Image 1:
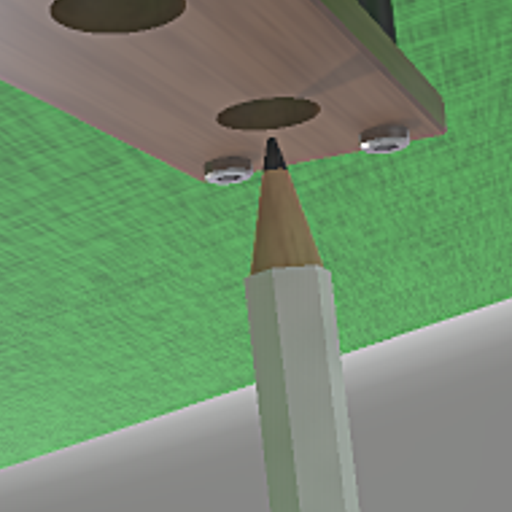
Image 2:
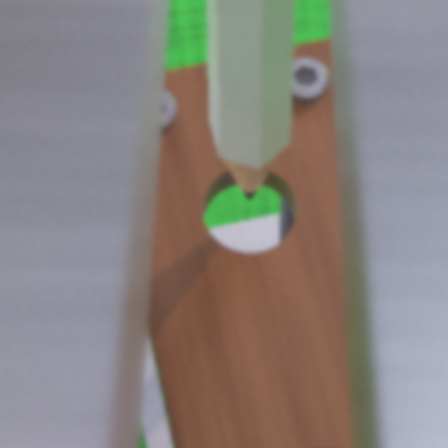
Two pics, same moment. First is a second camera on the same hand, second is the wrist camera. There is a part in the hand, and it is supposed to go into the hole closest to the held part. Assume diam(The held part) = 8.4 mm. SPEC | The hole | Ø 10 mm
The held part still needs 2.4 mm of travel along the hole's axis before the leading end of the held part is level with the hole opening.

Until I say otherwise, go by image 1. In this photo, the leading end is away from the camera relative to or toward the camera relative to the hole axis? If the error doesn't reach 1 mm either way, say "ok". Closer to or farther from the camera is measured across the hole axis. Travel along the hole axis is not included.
ok
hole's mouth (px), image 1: (268, 114)
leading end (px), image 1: (271, 138)
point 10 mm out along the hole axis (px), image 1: (280, 217)
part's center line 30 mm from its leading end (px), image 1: (308, 451)
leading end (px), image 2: (249, 196)
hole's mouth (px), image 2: (249, 207)
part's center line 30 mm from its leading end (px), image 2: (250, 38)
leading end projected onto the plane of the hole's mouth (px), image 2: (249, 207)
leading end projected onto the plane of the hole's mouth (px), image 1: (268, 114)
